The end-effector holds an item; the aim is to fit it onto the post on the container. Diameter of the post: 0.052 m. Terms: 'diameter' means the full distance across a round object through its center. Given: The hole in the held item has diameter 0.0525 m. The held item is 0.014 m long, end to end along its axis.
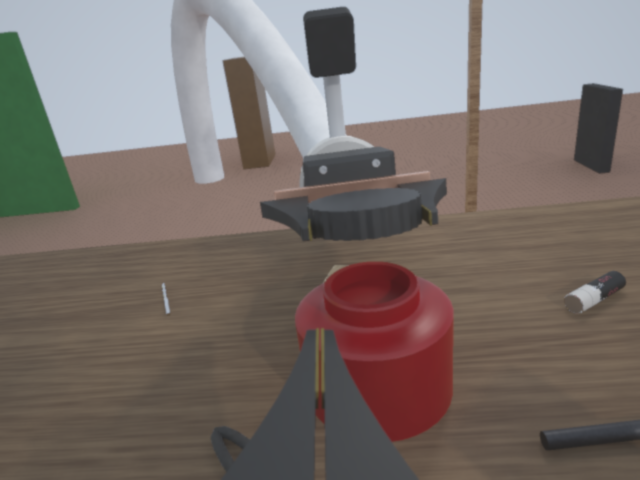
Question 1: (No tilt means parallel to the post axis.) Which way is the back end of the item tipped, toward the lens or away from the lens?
Away from the lens
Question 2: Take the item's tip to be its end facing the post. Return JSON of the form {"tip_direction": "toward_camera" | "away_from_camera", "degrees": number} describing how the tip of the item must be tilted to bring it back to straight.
{"tip_direction": "away_from_camera", "degrees": 9.3}
